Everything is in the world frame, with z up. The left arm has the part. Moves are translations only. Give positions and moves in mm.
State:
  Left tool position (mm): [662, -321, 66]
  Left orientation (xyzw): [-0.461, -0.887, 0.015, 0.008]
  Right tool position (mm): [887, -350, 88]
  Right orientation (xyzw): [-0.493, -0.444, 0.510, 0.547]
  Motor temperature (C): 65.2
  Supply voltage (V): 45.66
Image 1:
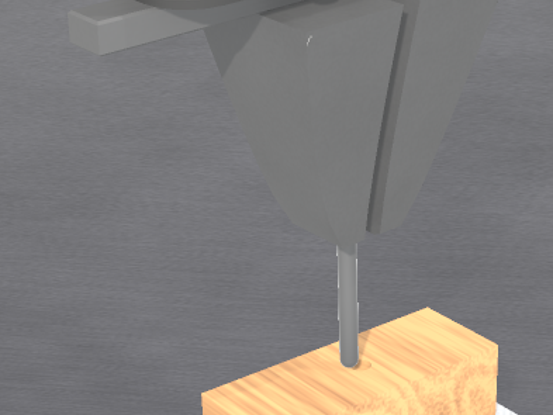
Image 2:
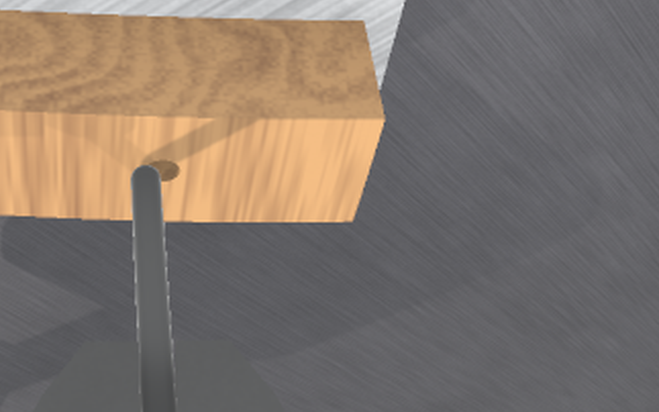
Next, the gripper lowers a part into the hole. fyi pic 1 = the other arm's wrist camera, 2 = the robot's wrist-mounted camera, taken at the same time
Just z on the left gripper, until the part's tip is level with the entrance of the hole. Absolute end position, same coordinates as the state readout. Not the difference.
[662, -321, 66]
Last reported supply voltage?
45.66 V
